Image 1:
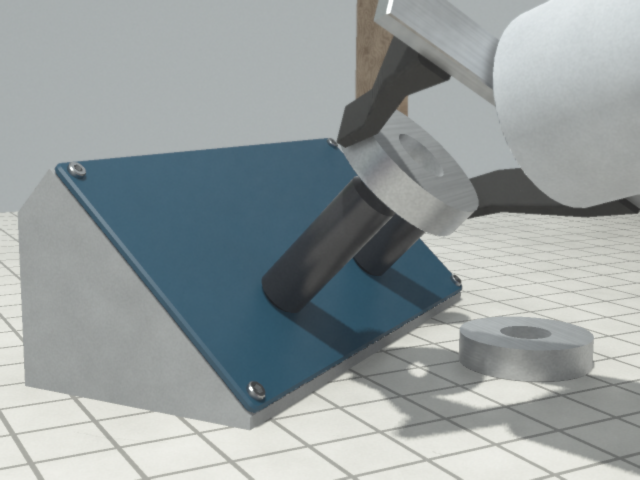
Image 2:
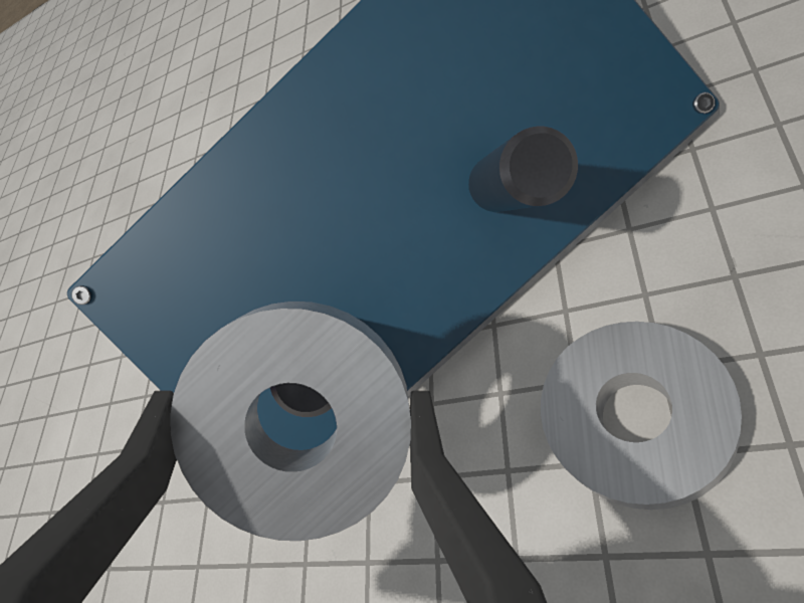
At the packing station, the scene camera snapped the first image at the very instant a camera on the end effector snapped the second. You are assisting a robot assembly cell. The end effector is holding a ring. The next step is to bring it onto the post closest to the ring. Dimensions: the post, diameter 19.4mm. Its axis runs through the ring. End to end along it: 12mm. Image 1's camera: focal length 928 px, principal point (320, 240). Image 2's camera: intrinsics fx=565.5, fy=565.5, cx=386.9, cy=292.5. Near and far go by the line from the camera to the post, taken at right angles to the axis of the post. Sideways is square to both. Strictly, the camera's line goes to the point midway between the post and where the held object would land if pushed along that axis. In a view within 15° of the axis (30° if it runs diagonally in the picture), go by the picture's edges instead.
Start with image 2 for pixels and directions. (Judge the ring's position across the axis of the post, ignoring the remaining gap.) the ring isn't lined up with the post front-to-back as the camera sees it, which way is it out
back, away from the camera
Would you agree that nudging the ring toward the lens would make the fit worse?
No
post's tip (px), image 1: (377, 192)
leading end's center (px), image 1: (397, 180)
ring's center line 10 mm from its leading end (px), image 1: (416, 159)
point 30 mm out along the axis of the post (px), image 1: (435, 131)
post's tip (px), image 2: (305, 382)
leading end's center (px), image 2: (299, 409)
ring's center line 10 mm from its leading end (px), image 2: (292, 424)
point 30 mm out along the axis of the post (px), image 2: (284, 423)
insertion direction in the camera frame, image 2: [0.00, -0.11, 0.99]
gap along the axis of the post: 9.4 mm
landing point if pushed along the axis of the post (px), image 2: (305, 397)
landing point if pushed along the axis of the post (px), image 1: (379, 198)
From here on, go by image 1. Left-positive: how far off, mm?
-2.1 mm
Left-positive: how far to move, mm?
2.1 mm
